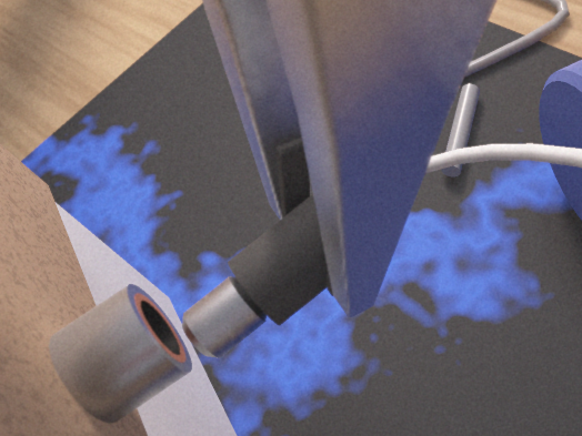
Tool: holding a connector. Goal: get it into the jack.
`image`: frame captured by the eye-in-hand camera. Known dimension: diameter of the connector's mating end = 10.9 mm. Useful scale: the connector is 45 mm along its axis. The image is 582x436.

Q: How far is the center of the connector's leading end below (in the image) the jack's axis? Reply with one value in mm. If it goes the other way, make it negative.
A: 5.4
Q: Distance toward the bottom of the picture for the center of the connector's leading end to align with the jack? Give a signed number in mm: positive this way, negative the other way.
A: -5.4
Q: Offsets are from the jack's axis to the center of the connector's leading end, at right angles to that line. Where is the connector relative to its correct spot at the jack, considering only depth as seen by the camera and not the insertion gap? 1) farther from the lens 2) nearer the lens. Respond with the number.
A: 1
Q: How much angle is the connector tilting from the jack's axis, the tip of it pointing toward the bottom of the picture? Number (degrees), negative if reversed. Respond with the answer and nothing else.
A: 5
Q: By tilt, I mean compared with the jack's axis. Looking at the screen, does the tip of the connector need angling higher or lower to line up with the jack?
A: Higher
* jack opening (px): (160, 327)
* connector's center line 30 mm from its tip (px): (320, 240)
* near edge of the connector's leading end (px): (191, 343)
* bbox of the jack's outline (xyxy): [140, 300, 180, 355]
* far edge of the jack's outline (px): (167, 324)
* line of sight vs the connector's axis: 76 deg
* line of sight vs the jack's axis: 76 deg
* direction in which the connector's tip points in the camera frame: [-0.78, 0.63, -0.03]
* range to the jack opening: 10.8 cm
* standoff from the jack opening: 2.1 mm
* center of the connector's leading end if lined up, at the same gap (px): (170, 321)
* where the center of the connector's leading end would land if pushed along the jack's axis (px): (186, 346)
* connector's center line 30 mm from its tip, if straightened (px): (328, 250)
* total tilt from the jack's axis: 5 deg
